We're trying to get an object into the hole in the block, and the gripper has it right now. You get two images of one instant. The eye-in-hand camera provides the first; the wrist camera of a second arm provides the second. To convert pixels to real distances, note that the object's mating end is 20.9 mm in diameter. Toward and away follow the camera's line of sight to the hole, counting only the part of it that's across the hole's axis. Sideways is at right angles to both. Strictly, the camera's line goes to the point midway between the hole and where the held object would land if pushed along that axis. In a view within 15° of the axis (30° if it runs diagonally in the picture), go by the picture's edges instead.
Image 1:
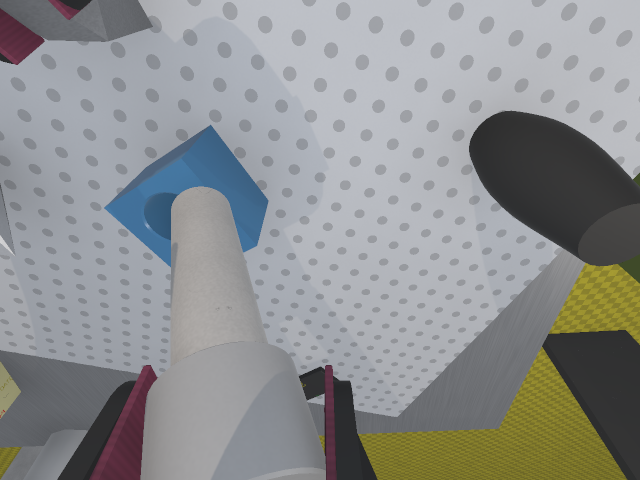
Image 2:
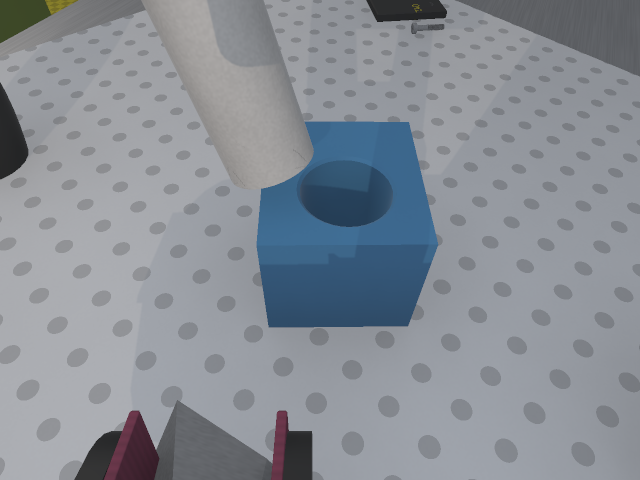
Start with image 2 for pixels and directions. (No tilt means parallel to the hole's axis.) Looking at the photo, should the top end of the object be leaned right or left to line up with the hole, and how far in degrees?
Right, 17°
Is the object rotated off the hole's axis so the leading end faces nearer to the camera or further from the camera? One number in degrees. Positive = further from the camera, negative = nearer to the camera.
-10
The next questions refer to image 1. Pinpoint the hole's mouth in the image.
[173, 219]
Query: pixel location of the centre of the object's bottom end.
[201, 212]
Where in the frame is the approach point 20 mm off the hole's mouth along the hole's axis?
[153, 250]
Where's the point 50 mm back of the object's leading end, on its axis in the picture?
[215, 310]
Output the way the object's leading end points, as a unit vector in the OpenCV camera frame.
[-0.34, -0.56, 0.75]
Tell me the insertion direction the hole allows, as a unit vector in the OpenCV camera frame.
[0.00, -0.59, 0.80]
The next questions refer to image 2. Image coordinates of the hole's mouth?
[346, 189]
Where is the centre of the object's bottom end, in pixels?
[271, 162]
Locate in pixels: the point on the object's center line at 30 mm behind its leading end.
[218, 33]
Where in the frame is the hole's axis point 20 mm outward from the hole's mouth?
[352, 123]
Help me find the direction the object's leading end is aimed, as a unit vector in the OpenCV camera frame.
[0.28, 0.72, 0.63]
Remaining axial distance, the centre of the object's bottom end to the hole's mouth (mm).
8.7 mm
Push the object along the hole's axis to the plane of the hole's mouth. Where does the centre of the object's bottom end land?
[273, 188]
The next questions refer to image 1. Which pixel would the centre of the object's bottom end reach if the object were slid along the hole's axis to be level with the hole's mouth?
[208, 200]
